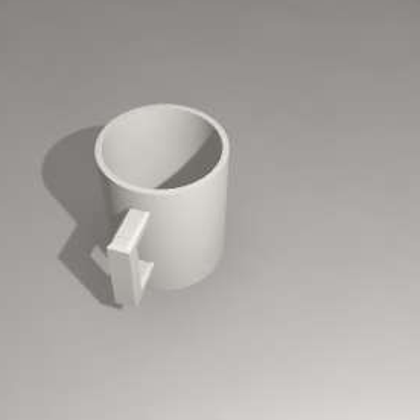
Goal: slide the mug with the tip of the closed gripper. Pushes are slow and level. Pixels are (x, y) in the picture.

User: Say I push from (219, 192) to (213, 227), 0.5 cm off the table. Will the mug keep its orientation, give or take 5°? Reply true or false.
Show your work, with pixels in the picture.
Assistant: In the picture, it goes mostly down.
The center of mass is at (161, 212). Projected to the push's height, it's at (163, 245).
The push's line passes right of the center of mass.
Pushing down, right of the center of mass, turns it clockwise.
Answer: false
